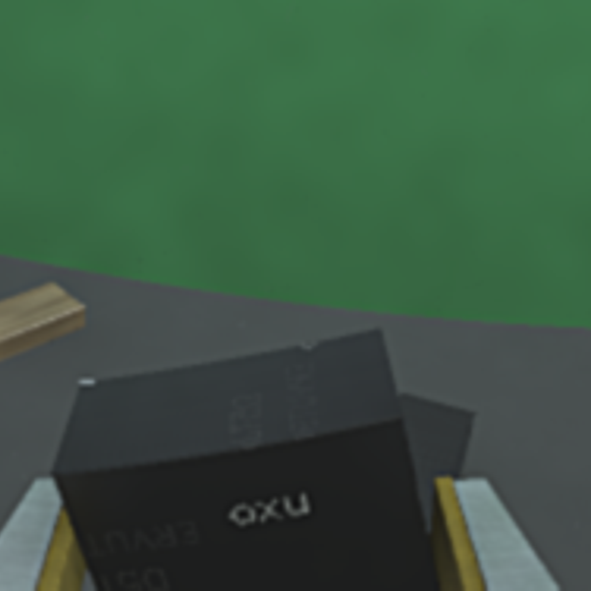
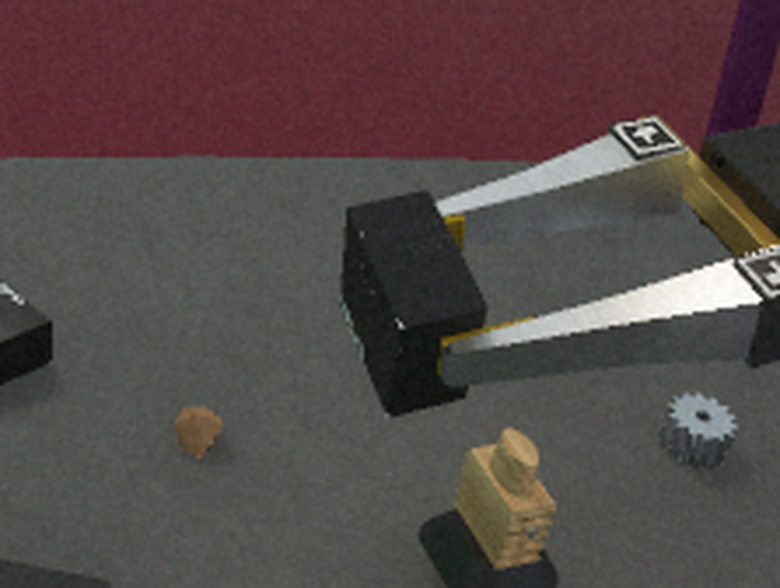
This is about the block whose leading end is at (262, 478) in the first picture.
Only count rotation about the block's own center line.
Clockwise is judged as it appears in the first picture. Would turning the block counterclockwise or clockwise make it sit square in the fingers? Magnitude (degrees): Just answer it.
Clockwise, 13°
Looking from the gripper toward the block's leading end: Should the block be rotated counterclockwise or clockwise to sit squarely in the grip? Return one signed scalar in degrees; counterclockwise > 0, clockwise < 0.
-13
